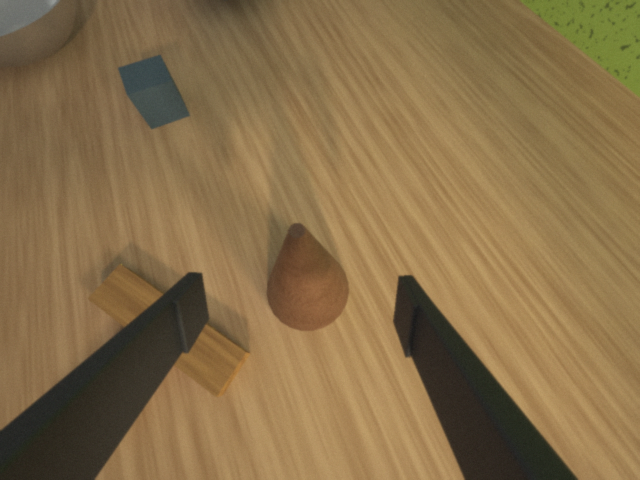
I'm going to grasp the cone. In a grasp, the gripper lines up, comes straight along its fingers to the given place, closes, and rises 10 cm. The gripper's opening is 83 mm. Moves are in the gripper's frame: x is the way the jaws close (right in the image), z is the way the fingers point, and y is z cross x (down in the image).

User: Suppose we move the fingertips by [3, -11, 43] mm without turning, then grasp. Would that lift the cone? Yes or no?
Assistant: Yes

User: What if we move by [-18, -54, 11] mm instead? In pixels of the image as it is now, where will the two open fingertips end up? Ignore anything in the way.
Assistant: [155, 166] and [357, 168]

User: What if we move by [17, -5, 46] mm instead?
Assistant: [264, 245] and [407, 247]

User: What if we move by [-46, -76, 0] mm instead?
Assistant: [44, 104] and [282, 106]
